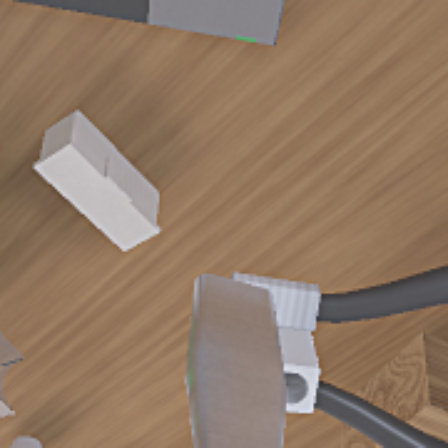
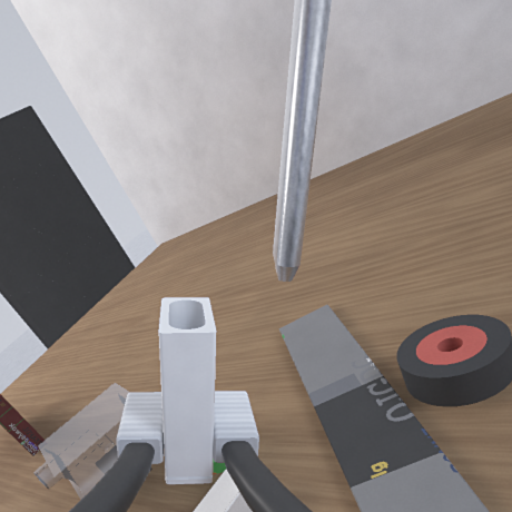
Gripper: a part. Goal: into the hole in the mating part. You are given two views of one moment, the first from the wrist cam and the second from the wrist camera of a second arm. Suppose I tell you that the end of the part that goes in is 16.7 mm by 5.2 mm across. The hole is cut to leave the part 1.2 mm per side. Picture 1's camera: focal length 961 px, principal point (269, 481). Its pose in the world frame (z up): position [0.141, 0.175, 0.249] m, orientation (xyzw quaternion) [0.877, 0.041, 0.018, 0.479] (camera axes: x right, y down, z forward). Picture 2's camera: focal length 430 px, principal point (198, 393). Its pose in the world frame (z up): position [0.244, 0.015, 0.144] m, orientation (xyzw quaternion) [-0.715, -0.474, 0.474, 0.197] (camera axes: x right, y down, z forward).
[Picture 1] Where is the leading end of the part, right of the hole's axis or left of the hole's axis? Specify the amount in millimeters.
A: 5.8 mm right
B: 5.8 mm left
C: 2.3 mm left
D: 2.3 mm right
B

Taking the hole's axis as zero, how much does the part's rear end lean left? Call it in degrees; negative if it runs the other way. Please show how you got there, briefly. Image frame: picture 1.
Leading end at (234, 287)
50 mm back along its center line: (236, 375)
If it were straight, that would be at (235, 375)
The difference has a component of 0.9 px right
At about 6.16 px/mm, that's 0.9 / 6.16 = 0.1 mm
Its rear end leans asin(0.1 / 50) = 0° that way
Answer: 0

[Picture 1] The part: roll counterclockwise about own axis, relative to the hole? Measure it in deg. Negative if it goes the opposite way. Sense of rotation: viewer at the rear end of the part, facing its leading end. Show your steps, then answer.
Across its leading end, its midline runs from (210, 281) to (257, 293)
Matched to the hole, that would run from (210, 284) to (257, 290)
So it's rolled about 8° clockwise
Answer: -8

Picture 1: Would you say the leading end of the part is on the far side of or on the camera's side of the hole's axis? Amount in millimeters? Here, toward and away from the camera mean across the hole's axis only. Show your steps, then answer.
Picture 1: leading end at (234, 287), hole at (266, 385)
Picture 2: leading end at (284, 275), hole at (186, 313)
Let g be the gap along the axis, d the offset away from picture 1's camera, and s the offset to the right in picture 1
s ≈ -5.8 mm
In picture 1 it looks -20.9 mm out along the axis: 0.38 g + 0.93 d + 0.03 s = -20.9
In picture 2 it looks 8.4 mm out along the axis: 0.95 g - 0.07 d - 0.32 s = 8.4
Solving: g = 5.1 mm, d = -24.4 mm
Answer: Camera's side, 24.4 mm
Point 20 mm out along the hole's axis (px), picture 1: (269, 422)
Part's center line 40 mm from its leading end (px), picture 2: (305, 61)
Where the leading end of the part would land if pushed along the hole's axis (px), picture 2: (281, 298)
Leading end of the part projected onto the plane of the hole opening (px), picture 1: (233, 280)
